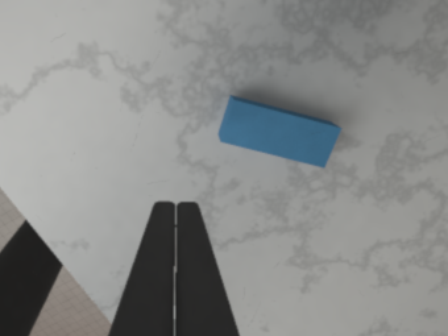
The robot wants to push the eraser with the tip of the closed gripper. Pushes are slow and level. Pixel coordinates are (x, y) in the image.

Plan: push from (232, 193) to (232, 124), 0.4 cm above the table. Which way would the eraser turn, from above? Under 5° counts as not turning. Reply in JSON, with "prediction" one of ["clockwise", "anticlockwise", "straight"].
{"prediction": "clockwise"}
